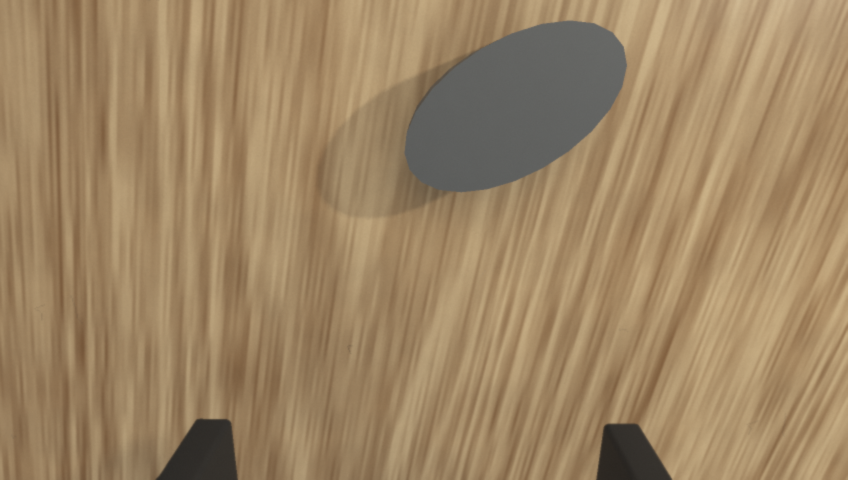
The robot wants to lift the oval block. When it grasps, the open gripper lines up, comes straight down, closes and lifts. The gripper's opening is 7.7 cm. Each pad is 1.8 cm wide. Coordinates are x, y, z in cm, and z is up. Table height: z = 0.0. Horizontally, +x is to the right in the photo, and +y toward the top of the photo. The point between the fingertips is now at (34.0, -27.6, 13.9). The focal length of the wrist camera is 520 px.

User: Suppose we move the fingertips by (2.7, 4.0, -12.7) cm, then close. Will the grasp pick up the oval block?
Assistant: No.

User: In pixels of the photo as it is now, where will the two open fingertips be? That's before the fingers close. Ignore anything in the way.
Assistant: (391, 168) and (574, 171)

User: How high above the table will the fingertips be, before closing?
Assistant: 1.2 cm
